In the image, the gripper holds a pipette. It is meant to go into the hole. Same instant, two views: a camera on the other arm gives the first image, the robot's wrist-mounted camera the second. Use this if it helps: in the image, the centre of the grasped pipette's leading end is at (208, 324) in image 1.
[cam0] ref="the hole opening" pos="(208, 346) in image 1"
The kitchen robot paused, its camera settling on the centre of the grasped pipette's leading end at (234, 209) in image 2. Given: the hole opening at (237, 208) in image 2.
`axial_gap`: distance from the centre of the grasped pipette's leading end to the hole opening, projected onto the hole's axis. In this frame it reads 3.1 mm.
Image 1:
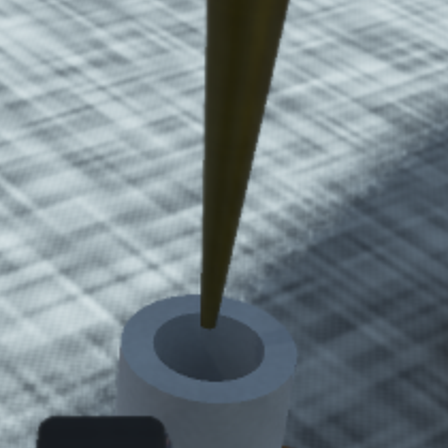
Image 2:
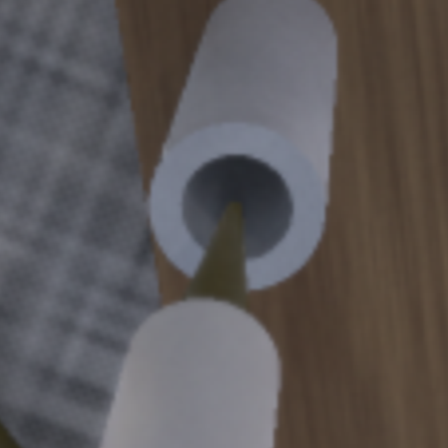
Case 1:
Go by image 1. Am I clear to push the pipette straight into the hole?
Yes. It's lined up and straight, so slide it straight in.
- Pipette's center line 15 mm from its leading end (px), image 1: (225, 181)
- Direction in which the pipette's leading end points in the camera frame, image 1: [-0.07, 0.80, 0.59]
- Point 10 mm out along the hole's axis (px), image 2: (229, 243)
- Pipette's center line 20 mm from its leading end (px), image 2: (219, 286)
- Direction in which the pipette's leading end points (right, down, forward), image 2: [0.00, -0.40, 0.92]
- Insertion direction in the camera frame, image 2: [0.01, -0.39, 0.92]
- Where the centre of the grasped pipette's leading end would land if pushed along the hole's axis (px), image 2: (236, 198)
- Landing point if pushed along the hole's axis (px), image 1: (204, 351)
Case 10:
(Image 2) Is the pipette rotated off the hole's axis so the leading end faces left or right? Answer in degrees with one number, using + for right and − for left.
-0.3
